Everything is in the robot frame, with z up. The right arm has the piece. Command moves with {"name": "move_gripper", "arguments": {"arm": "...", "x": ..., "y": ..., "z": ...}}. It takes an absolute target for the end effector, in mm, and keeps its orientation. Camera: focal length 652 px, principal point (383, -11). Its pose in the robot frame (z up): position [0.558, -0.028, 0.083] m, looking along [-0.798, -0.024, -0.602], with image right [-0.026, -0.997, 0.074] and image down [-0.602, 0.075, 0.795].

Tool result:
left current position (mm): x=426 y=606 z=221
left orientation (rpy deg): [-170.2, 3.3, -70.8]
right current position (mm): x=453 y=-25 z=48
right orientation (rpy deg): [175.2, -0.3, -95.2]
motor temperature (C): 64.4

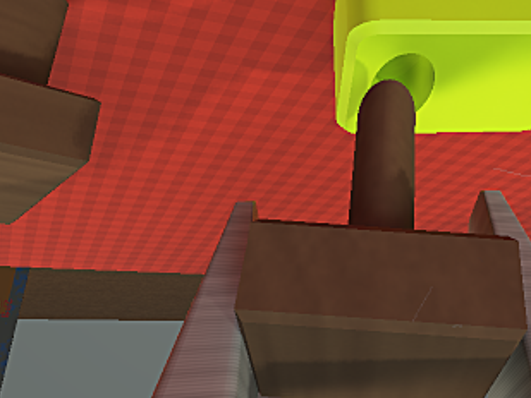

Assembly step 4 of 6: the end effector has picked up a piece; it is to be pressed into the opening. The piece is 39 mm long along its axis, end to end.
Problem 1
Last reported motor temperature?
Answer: 64.4 C
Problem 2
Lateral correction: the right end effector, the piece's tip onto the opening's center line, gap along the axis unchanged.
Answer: {"name": "move_gripper", "arguments": {"arm": "right", "x": 449, "y": -28, "z": 48}}
